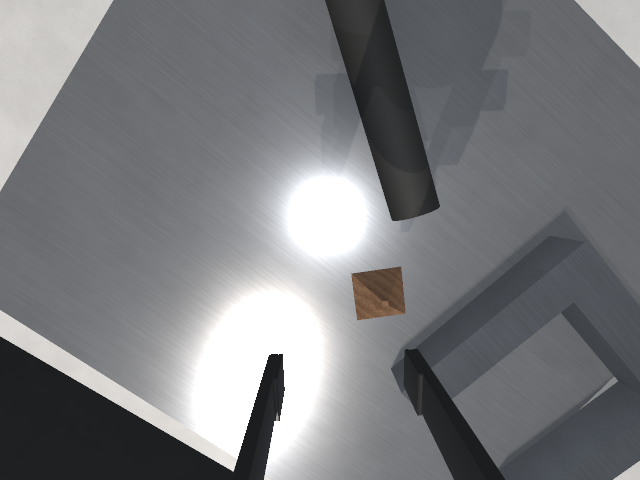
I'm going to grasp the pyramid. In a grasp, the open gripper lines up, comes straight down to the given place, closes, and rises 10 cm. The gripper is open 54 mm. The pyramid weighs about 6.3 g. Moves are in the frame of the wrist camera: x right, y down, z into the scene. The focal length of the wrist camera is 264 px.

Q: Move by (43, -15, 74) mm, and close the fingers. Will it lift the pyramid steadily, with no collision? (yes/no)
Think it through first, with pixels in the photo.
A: Open fingertips: (356, 300) and (430, 297)
Their height above the table: 10 mm
Way in: clear.
The fingers overlap it by 10 mm from their tips.
They meet a corner or a slope.
That's too steep for friction to hold.
Answer: no
